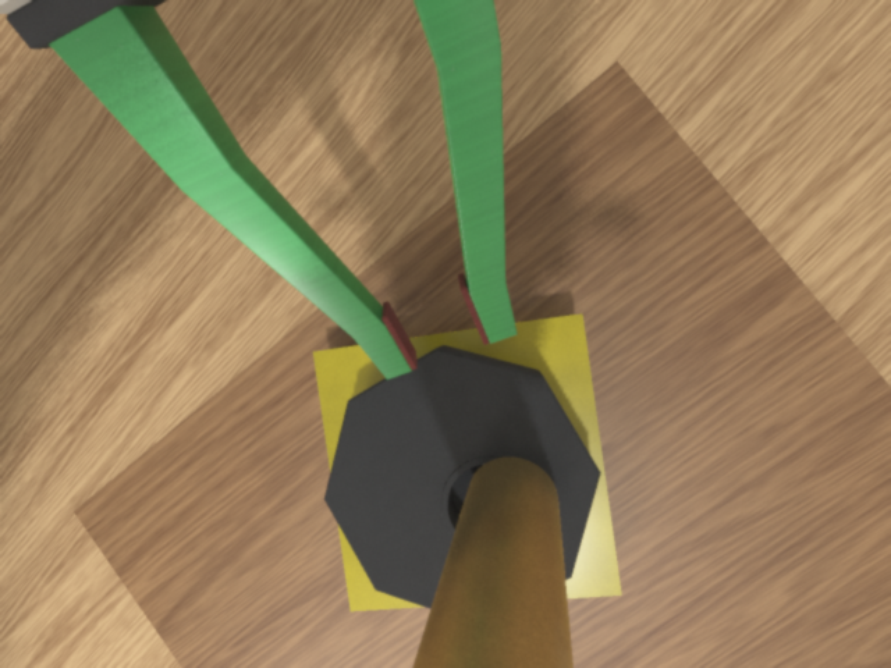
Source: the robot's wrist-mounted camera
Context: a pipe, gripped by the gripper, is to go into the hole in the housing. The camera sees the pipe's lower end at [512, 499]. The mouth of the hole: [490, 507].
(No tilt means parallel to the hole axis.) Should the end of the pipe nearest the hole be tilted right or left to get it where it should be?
left
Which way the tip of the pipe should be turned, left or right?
It should be turned to the left.
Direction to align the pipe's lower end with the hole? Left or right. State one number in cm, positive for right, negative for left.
-0.80
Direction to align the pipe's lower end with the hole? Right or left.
Left
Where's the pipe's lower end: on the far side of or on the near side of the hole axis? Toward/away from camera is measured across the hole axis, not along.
Near side
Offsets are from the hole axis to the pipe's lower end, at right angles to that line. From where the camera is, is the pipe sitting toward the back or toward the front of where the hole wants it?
front
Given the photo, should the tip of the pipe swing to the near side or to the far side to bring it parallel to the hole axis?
Far side
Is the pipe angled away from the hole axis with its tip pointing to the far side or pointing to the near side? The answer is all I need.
Near side
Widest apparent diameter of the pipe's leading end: 92 px
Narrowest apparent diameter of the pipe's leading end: 82 px
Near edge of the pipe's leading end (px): [512, 457]
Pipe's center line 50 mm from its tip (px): [501, 597]
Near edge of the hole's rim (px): [491, 463]
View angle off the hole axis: 23°
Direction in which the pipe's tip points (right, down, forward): [0.20, -0.15, 0.97]
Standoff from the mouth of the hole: 0.46 cm
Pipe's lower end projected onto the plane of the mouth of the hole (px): [512, 494]
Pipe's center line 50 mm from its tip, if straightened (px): [516, 577]
